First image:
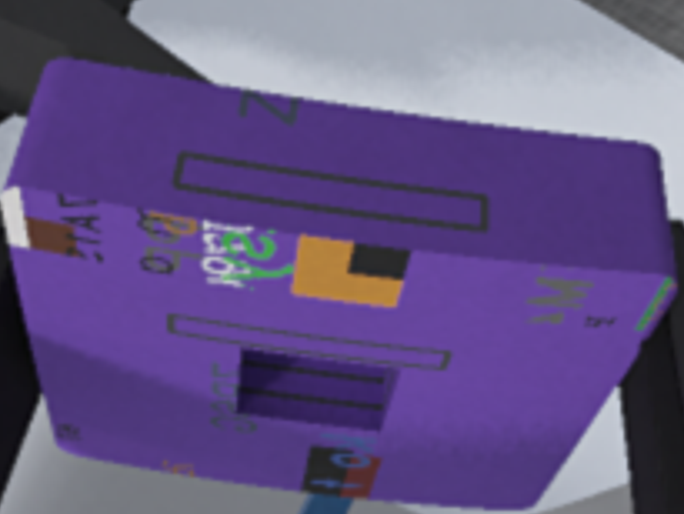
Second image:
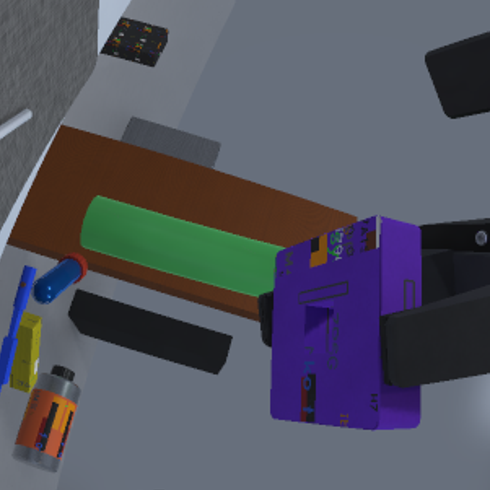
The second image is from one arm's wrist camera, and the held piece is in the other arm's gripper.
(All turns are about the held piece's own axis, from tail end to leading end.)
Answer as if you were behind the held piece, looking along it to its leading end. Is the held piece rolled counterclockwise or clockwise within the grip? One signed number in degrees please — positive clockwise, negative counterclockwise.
11

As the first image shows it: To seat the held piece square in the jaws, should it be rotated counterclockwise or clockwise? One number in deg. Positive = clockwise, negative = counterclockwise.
-11

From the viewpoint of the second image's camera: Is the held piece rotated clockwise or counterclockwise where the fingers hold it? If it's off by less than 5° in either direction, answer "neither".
counterclockwise

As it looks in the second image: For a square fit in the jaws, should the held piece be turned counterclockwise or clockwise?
clockwise
